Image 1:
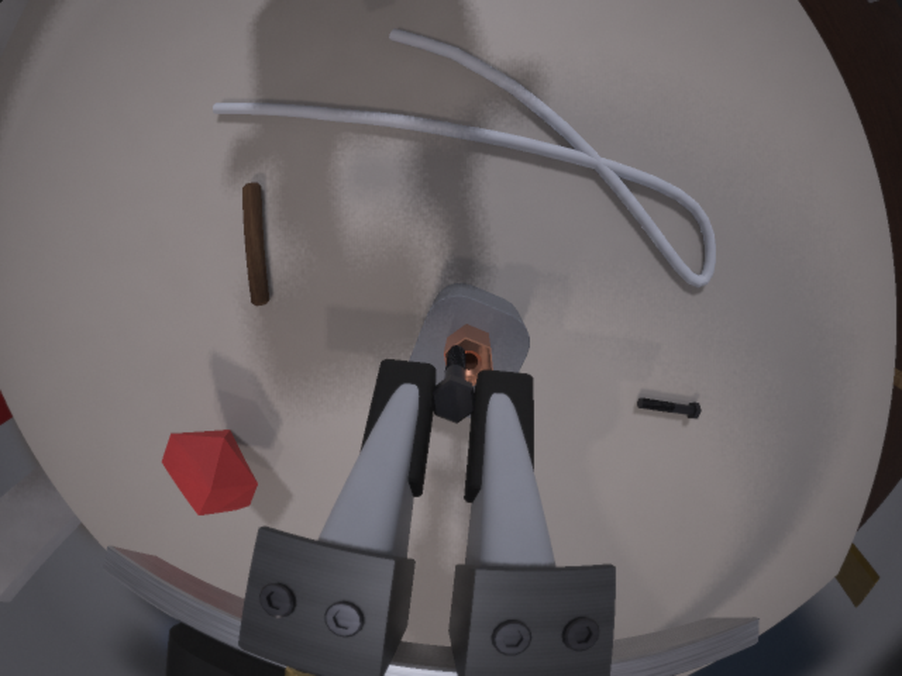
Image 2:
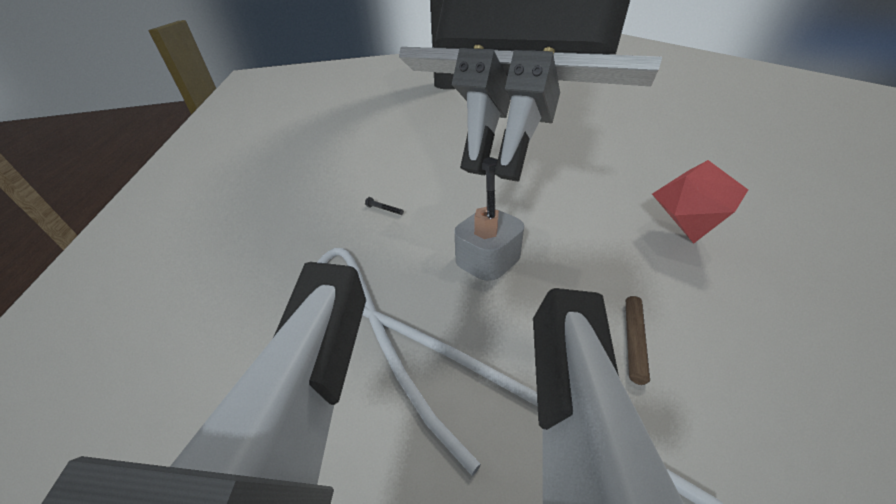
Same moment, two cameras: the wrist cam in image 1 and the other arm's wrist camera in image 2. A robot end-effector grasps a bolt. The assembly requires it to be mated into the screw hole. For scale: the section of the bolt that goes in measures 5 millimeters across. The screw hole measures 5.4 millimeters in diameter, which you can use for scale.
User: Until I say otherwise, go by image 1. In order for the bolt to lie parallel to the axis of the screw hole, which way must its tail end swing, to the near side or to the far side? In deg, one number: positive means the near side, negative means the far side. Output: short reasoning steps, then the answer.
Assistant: If it were straight, the bolt would be seen about 21° from end-on
It's seen about 15° from end-on
Its tail end leans 21 - 15 = 6° to the near side, so its tip points to the far side
Answer: -6

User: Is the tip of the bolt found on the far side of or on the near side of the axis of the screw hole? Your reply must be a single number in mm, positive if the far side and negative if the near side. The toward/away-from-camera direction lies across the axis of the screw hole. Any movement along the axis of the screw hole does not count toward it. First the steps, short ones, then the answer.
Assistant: Image 1: tip at [456, 353], screw hole at [468, 363]
Image 2: tip at [491, 216], screw hole at [486, 212]
Let g be the gap along the axis, d the offset away from image 1's camera, and s the offset to the right in image 1
s ≈ -3.6 mm
In image 1 it looks -2.6 mm out along the axis: 0.38 g + 0.93 d + 0.04 s = -2.6
In image 2 it looks -1.8 mm out along the axis: 0.83 g + 0.53 d + 0.17 s = -1.8
Solving: g = 0.3 mm, d = -2.8 mm
Answer: -2.8

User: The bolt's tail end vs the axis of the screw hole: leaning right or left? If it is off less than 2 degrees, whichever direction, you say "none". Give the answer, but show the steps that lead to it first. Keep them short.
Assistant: Tip at [456, 353]
30 mm back along its center line: [454, 392]
If it were straight, that would be at [450, 405]
The difference has a component of 3.2 px right
At about 4.98 px/mm, that's 3.2 / 4.98 = 0.6 mm
Its tail end leans asin(0.6 / 30) = 1° that way, so its tip points left
Answer: none
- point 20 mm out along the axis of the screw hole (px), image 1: [467, 395]
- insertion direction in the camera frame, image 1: [0.05, -0.32, 0.95]
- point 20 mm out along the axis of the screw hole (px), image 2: [487, 182]
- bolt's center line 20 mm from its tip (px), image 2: [490, 186]
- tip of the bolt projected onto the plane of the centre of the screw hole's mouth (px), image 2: [491, 216]
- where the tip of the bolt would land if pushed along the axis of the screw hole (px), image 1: [456, 352]
